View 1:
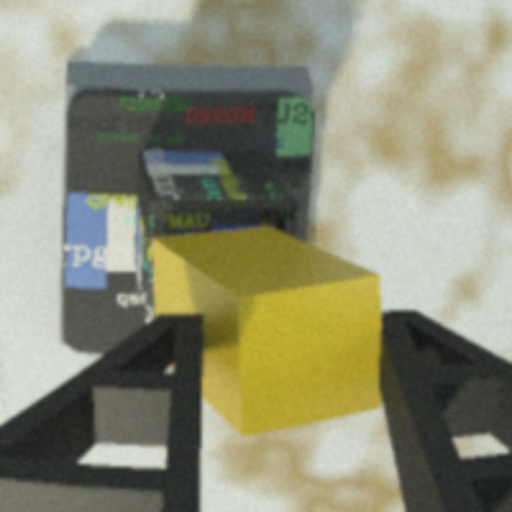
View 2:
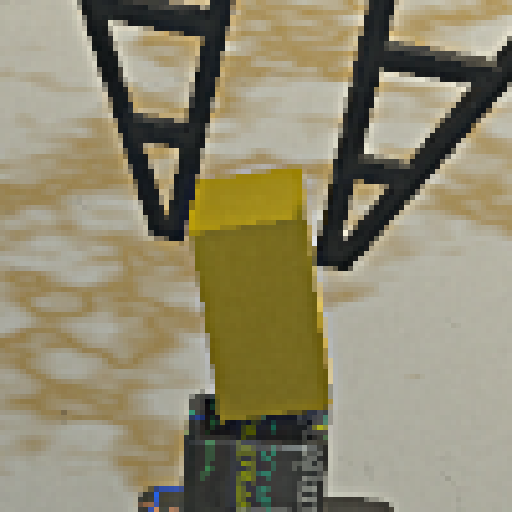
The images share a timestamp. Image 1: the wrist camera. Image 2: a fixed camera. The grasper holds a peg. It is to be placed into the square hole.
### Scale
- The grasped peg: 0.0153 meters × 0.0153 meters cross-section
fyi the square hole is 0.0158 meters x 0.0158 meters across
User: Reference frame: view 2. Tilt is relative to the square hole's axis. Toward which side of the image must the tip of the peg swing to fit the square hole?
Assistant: Left
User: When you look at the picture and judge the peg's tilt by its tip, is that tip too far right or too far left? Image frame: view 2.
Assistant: The tip is too far right.
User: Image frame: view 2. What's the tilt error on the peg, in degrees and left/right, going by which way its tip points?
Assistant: 10° right
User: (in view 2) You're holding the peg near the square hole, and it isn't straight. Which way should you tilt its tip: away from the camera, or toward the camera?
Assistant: toward
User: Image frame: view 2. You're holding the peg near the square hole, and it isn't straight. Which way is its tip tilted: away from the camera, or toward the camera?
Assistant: away
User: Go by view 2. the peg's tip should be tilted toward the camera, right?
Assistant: yes
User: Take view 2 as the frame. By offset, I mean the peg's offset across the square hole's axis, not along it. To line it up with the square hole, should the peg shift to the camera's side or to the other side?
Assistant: the camera's side
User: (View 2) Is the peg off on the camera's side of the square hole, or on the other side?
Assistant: the other side
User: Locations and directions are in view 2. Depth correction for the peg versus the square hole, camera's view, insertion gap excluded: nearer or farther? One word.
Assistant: nearer
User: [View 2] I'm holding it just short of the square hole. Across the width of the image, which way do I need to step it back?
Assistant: To the left.
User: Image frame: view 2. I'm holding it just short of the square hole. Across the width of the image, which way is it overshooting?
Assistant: To the right.
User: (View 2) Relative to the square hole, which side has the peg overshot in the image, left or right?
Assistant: Right
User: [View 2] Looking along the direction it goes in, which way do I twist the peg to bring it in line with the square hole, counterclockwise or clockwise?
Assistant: Twist it 2° clockwise.
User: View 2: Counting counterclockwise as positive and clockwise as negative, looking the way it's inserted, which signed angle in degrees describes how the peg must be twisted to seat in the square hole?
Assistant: -2°
